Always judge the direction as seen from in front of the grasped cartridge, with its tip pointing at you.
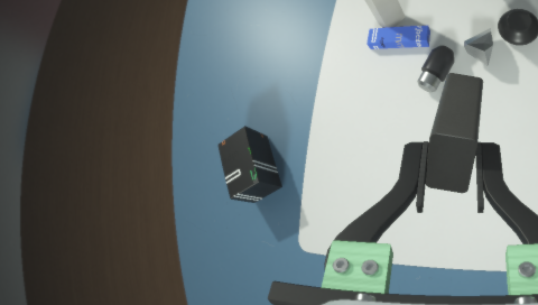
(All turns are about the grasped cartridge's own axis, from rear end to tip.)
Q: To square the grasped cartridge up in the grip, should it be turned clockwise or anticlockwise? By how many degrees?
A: 8° clockwise
